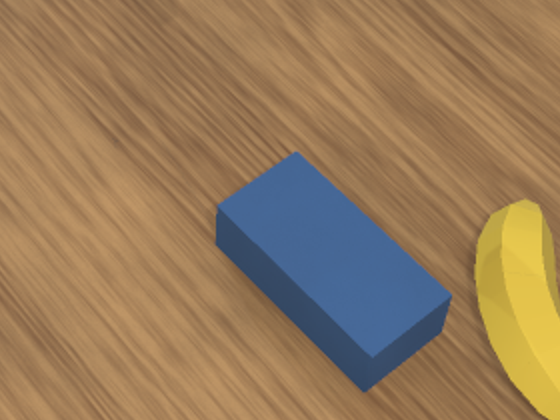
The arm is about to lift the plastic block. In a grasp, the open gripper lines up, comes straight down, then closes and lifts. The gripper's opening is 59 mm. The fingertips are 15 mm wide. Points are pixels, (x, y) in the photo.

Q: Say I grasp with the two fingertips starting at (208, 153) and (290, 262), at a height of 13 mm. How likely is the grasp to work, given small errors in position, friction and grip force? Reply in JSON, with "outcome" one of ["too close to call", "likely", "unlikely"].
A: {"outcome": "unlikely"}
